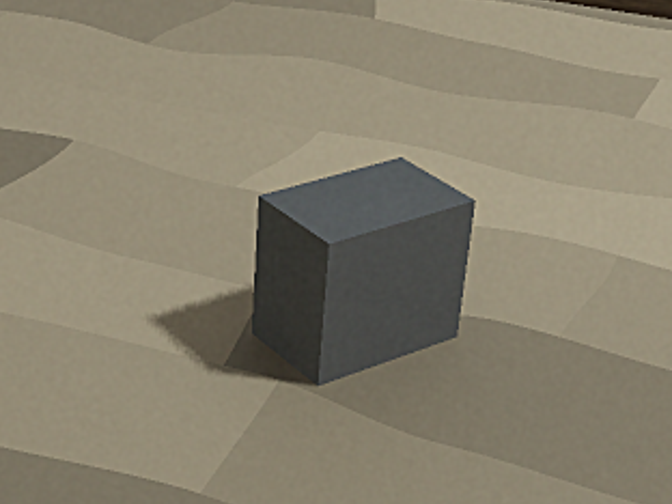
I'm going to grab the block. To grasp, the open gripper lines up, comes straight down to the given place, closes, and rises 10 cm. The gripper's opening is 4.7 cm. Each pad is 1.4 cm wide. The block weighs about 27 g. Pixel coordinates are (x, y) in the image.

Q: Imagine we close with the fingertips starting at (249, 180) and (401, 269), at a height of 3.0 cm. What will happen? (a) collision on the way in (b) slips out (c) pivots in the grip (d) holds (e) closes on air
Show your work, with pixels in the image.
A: Way in: clear.
The fingers overlap it by 0.3 cm from their tips.
Width at the pads: 2.4 cm
Once gripped, the pads press on it head-on.
Weight: about 27 g
Center of mass: (360, 268), 1.1 cm horizontally from the middle of where it's gripped
The pads can hold that.
Answer: d
